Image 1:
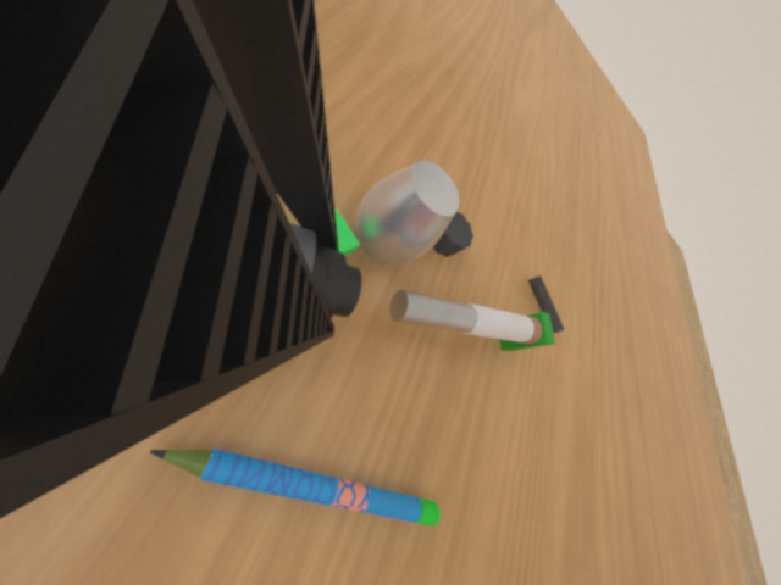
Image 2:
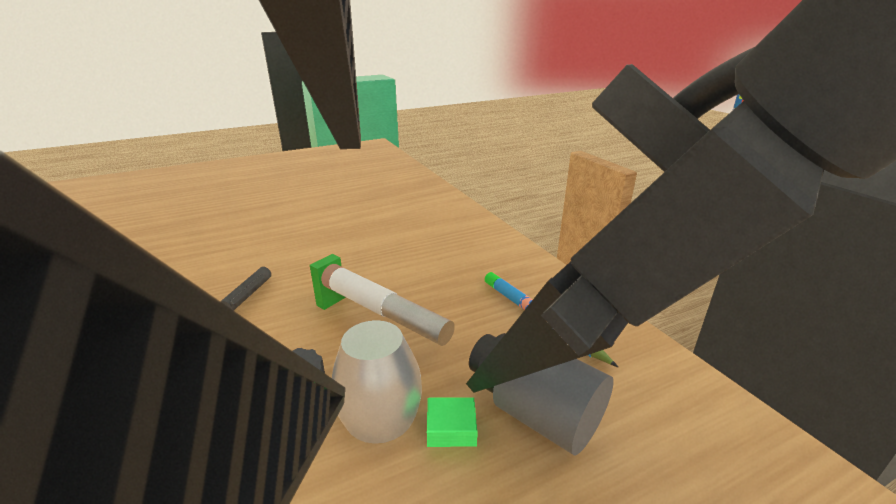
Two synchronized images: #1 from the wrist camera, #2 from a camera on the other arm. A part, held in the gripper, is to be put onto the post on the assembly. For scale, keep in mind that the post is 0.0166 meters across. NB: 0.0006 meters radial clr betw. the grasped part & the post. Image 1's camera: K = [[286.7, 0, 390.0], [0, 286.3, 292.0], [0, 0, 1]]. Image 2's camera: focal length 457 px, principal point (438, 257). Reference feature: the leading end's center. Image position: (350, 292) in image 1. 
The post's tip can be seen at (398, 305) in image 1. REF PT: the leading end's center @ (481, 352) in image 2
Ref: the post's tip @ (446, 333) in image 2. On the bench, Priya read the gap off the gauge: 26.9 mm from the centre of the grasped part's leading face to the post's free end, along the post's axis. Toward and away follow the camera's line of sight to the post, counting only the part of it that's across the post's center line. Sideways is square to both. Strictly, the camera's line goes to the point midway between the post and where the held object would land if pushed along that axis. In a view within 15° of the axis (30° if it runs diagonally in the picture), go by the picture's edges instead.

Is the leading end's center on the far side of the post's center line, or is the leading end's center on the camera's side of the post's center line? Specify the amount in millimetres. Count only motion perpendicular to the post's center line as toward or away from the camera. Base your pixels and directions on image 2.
1.7 mm to the camera's side
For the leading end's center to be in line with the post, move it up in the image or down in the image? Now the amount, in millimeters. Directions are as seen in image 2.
0.8 mm up
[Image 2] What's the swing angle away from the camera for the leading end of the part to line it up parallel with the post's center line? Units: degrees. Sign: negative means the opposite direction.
-2
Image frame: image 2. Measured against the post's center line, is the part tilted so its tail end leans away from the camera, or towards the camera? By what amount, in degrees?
2° towards
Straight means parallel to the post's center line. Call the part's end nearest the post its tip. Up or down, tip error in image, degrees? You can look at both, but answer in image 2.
Up 2°
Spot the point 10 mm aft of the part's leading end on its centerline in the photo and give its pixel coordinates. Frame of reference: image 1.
(330, 287)
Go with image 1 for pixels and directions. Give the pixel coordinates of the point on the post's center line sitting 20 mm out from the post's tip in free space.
(363, 299)
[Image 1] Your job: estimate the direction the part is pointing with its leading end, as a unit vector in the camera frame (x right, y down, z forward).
[0.85, 0.23, 0.48]
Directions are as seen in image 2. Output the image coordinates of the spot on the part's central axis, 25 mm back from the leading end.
(517, 372)
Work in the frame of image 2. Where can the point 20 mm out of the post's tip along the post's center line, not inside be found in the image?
(473, 346)
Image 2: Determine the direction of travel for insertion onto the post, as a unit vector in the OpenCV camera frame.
[-0.78, -0.30, 0.55]
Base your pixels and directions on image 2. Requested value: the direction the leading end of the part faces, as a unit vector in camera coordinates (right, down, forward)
[-0.74, -0.32, 0.59]
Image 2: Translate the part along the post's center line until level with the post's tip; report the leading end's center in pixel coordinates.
(444, 333)
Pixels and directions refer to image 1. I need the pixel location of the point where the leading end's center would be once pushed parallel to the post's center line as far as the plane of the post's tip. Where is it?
(399, 301)
